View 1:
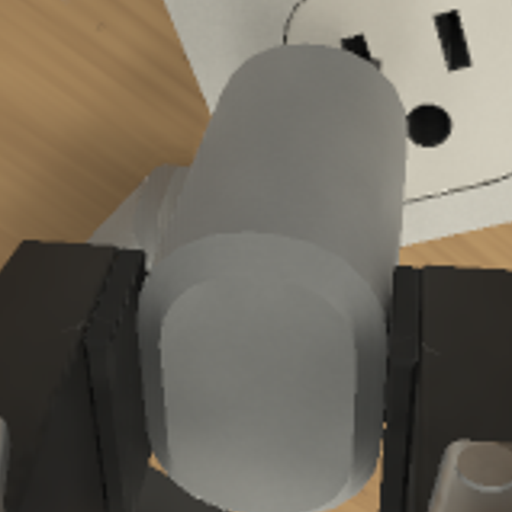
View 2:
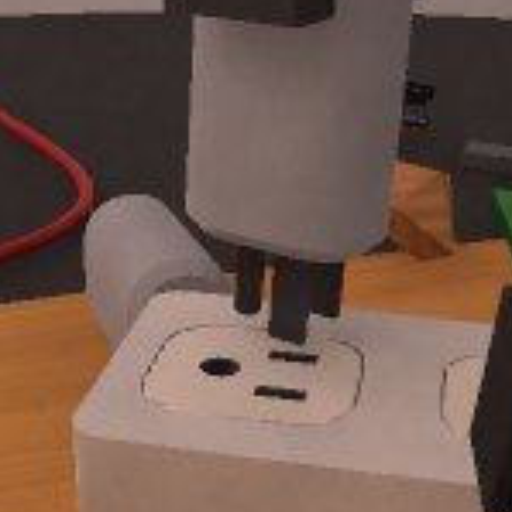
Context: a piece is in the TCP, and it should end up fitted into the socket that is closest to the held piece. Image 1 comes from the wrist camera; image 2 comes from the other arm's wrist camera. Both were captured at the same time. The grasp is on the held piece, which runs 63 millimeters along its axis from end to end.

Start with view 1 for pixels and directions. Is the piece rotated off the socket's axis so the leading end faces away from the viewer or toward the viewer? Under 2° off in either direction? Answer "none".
none
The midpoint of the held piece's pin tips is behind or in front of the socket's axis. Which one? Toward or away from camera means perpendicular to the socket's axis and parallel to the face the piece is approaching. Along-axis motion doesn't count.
Behind
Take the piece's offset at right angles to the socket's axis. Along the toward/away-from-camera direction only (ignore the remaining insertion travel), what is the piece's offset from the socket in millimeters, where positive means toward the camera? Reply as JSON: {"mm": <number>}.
{"mm": -3.3}
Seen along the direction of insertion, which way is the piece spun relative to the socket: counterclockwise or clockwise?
It's spun clockwise.
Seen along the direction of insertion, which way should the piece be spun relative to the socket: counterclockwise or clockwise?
It should be spun counterclockwise.
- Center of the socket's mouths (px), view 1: (416, 87)
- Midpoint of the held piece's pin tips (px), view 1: (326, 112)
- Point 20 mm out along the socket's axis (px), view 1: (414, 158)
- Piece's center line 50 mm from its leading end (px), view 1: (277, 324)
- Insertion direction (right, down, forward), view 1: [0.02, -0.62, 0.78]
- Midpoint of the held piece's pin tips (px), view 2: (277, 319)
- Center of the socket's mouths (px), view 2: (255, 370)
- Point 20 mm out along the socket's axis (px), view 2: (260, 256)
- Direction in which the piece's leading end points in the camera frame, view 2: [-0.07, 0.89, 0.45]
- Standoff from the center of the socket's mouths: 3.8 mm
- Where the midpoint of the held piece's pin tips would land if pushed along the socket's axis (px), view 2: (276, 339)
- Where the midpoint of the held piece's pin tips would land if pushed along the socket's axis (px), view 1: (328, 100)
